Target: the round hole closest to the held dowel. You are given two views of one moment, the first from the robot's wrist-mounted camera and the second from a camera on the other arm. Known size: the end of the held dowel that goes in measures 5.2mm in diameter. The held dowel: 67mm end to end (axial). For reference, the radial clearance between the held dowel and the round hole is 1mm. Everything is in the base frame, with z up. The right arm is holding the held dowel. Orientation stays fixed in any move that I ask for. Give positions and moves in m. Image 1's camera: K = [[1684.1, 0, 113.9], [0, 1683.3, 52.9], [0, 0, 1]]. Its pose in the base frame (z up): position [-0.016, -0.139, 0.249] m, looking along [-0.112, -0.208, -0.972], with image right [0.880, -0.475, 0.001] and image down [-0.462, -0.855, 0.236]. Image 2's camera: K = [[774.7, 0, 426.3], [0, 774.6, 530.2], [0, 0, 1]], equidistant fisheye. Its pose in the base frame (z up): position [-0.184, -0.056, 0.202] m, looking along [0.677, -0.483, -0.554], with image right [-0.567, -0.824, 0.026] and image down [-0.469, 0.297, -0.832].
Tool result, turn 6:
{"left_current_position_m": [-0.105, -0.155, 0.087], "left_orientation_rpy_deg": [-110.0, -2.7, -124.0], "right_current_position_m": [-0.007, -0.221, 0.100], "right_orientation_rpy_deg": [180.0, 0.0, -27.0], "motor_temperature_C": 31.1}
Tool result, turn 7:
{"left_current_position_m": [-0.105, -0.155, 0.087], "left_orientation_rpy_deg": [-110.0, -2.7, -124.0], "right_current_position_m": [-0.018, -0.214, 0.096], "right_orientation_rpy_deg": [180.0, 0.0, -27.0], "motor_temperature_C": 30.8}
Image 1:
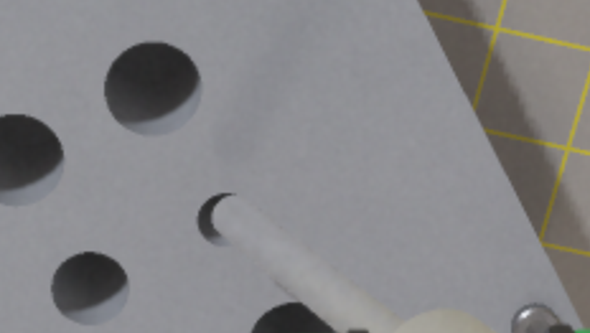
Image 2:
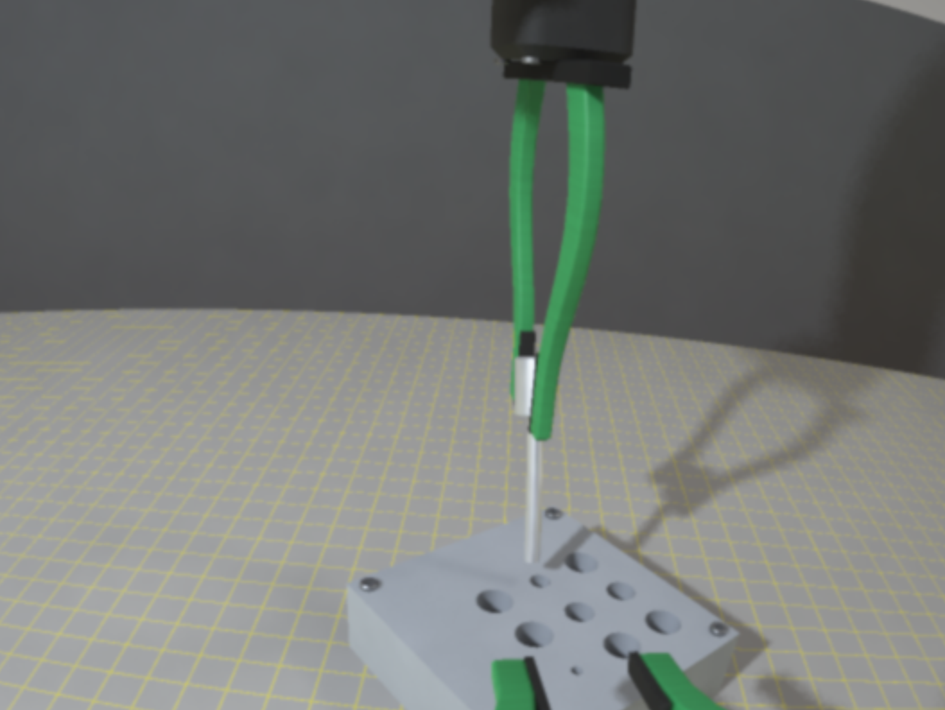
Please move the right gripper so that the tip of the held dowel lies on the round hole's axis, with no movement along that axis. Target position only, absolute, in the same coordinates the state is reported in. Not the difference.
[-0.020, -0.217, 0.096]

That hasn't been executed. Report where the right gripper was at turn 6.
[-0.007, -0.221, 0.100]
